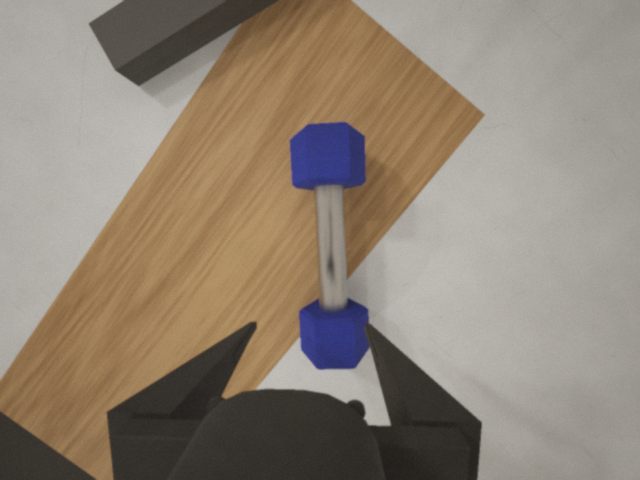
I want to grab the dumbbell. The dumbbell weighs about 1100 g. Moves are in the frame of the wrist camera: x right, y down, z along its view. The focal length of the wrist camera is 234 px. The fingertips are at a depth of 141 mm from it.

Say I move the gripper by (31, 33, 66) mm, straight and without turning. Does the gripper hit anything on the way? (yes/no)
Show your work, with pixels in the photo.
Path of the gripper's tip: (310, 325) to (348, 335)
Height above the table: 83 mm to 19 mm
After 64 mm, a finger hits the dumbbell at (303, 330).
Answer: yes

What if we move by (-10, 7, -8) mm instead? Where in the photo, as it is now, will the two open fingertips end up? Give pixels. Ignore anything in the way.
(236, 341) and (349, 343)

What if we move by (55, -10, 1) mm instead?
(347, 307) and (455, 309)

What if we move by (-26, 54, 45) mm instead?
(239, 371) and (321, 373)

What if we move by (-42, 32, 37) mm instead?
(214, 348) and (299, 350)

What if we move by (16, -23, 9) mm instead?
(284, 284) and (386, 285)

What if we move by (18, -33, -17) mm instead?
(281, 275) and (405, 276)

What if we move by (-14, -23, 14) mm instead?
(240, 282) and (338, 283)

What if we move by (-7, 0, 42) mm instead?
(261, 305) and (344, 306)
